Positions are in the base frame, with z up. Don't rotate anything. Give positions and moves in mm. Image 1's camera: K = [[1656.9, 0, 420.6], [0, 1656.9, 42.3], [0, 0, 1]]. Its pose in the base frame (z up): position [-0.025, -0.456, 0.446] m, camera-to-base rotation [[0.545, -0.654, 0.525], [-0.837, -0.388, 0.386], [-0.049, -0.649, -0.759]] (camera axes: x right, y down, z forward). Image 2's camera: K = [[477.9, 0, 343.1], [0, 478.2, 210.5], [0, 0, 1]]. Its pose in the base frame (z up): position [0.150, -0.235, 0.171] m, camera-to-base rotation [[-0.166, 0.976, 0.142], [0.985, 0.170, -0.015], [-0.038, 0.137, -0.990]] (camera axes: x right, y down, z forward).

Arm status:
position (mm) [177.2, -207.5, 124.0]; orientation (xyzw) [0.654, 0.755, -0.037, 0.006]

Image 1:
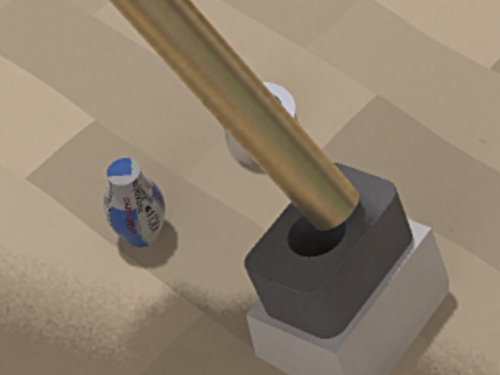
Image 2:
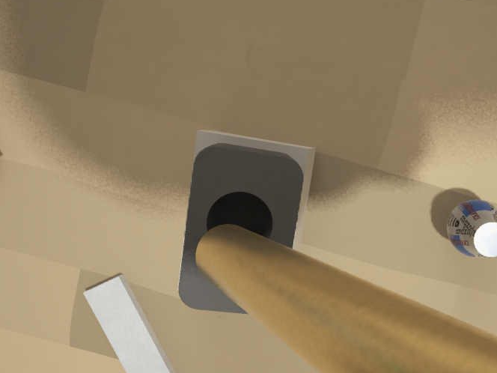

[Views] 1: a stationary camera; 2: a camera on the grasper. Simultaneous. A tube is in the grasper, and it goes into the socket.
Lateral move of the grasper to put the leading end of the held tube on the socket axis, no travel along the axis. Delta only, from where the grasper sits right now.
[-8.1, 2.4, -0.5]
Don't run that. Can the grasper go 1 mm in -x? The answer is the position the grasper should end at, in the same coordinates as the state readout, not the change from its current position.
[176.2, -207.5, 124.0]
